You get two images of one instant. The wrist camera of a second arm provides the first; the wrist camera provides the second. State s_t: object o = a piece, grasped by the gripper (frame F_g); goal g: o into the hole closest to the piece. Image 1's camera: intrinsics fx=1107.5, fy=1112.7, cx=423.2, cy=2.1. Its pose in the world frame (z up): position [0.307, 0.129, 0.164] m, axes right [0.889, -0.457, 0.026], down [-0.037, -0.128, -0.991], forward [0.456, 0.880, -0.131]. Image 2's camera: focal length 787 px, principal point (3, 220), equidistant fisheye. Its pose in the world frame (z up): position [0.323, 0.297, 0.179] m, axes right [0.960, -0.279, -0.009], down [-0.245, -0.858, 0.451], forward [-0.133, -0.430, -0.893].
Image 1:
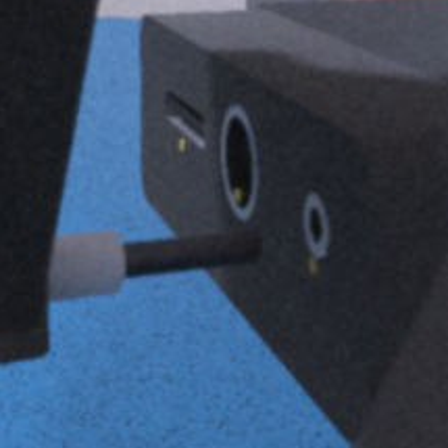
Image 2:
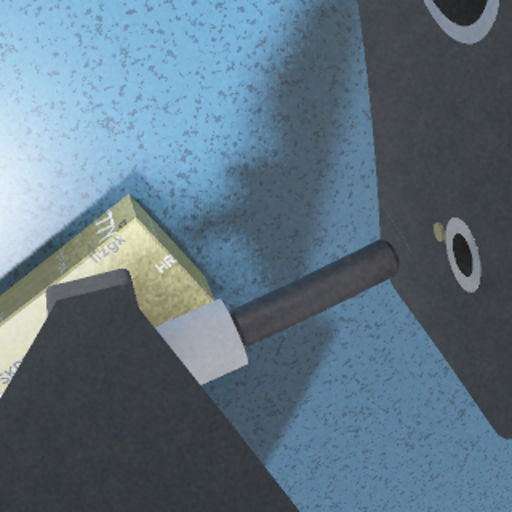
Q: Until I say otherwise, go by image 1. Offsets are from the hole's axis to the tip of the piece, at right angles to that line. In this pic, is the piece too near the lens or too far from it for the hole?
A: Too far
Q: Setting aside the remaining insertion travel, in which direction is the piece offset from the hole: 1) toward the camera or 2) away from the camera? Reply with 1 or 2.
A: 2
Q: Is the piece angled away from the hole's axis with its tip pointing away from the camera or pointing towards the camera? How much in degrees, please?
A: Away, 10 deg
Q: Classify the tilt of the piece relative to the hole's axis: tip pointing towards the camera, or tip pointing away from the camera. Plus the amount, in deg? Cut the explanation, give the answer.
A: Away, 10 deg
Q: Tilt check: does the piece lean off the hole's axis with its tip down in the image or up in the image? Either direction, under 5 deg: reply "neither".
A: neither
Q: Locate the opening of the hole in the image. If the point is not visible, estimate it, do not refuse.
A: (316, 225)
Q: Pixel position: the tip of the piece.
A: (257, 245)
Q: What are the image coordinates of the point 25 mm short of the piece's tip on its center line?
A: (50, 268)
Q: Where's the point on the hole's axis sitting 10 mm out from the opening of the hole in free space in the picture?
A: (237, 236)
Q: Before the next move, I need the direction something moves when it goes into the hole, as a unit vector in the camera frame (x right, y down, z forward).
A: [0.89, -0.04, 0.46]
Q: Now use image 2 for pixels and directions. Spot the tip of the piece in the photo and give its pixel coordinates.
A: (392, 254)
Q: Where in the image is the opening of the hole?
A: (463, 254)
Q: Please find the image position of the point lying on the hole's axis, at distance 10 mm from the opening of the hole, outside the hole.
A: (375, 280)
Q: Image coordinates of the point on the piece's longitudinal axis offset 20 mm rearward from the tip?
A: (214, 339)
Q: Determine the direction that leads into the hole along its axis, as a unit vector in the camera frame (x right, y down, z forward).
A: [0.96, -0.25, -0.13]
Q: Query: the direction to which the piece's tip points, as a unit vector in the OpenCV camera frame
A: [0.91, -0.41, -0.12]
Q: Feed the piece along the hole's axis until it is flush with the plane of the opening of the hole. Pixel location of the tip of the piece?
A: (454, 236)
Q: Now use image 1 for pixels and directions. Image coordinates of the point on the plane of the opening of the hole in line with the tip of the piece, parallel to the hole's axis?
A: (312, 237)
